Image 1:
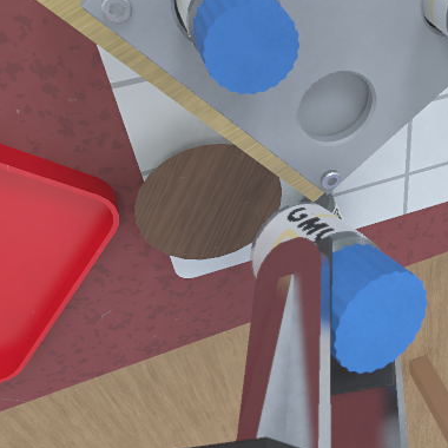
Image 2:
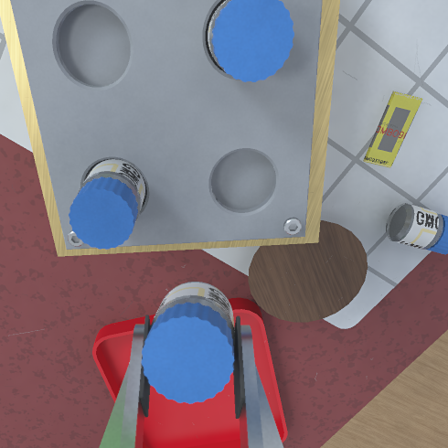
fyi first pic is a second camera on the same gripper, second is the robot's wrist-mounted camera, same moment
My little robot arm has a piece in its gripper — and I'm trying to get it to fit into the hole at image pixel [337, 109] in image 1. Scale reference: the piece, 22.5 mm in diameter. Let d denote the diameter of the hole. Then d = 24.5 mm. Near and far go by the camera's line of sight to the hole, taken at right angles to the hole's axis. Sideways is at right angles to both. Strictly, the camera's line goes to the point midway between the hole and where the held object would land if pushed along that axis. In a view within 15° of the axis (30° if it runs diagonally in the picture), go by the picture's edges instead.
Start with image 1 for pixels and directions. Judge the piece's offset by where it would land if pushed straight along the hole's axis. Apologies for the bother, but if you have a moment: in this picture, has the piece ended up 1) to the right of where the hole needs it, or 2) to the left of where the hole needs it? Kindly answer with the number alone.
2
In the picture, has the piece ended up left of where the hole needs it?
Yes
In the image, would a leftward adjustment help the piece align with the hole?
No
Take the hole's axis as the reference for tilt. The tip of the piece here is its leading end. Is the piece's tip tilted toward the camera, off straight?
No.
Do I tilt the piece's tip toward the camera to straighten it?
Yes.
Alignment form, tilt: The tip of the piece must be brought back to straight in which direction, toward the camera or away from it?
The tip must be brought back 8° toward the camera.
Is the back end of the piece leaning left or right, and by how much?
Right, 17°
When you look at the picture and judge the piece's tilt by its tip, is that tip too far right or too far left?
The tip is too far left.
